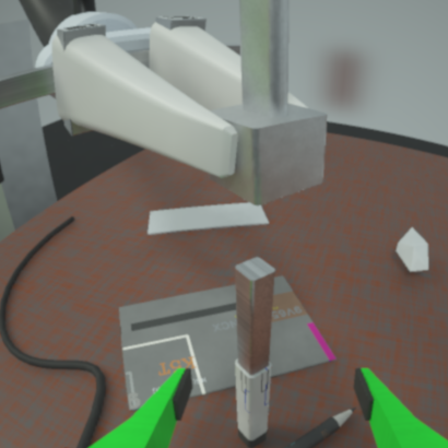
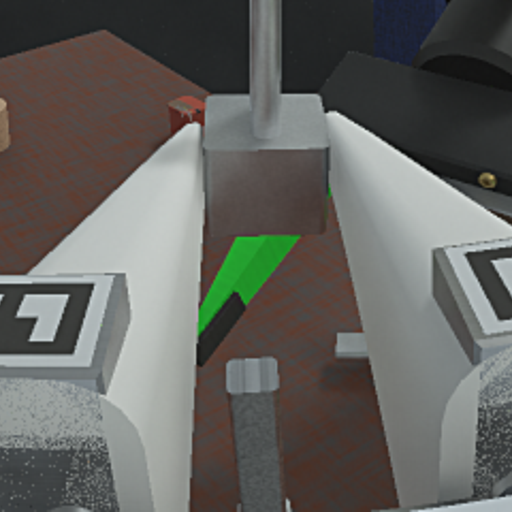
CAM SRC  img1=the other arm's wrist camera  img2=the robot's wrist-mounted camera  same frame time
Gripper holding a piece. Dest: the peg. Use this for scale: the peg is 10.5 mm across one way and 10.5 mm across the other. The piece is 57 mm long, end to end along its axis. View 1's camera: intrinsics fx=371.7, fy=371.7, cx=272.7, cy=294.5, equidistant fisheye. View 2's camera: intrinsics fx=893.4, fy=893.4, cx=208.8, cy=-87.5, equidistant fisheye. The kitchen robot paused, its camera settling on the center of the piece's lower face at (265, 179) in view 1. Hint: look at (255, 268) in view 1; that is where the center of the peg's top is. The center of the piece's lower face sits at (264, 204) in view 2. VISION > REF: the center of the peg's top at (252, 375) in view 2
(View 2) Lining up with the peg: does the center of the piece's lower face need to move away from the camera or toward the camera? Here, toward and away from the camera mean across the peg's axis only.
Toward

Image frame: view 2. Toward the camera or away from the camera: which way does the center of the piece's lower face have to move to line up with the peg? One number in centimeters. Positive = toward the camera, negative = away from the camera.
1.0

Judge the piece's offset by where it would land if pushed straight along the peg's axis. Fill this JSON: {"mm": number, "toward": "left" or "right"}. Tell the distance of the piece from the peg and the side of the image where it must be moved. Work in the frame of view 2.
{"mm": 5, "toward": "left"}

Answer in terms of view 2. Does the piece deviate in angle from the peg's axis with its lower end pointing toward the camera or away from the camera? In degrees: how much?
0 degrees

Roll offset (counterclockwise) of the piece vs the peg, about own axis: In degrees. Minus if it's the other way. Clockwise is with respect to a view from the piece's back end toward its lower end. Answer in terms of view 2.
-1

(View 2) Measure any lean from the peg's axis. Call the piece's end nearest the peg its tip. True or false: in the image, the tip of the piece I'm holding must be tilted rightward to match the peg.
True

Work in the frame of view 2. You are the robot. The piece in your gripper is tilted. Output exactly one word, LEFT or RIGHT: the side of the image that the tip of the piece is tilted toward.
LEFT
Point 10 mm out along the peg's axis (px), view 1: (255, 243)
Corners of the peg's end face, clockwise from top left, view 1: (233, 266), (257, 256), (276, 270), (252, 281)
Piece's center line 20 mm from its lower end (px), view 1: (264, 106)
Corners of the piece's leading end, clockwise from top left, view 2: (208, 176), (317, 174), (327, 235), (205, 237)
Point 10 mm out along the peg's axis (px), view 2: (249, 340)
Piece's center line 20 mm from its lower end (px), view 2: (264, 113)
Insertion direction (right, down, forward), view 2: [0.09, 0.97, 0.24]
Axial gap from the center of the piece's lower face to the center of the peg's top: 3.7 cm
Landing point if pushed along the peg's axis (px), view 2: (274, 343)
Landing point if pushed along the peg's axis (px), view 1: (261, 288)

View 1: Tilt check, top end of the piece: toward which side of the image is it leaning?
Left

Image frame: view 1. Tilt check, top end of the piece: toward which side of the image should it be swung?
Right

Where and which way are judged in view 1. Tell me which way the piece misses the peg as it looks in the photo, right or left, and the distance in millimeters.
Right, 2 millimeters
